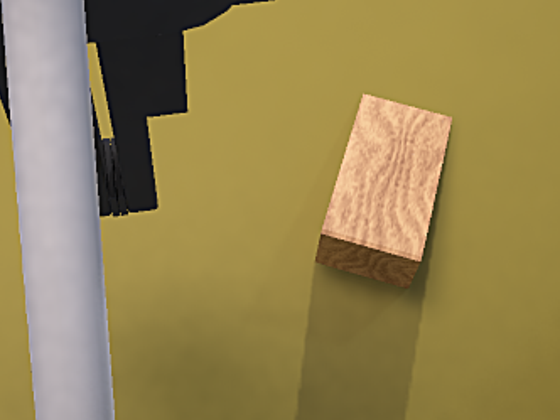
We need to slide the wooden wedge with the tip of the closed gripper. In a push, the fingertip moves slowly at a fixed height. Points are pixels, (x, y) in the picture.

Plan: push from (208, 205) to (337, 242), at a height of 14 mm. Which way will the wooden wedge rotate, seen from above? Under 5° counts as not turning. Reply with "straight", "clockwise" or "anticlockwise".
anticlockwise
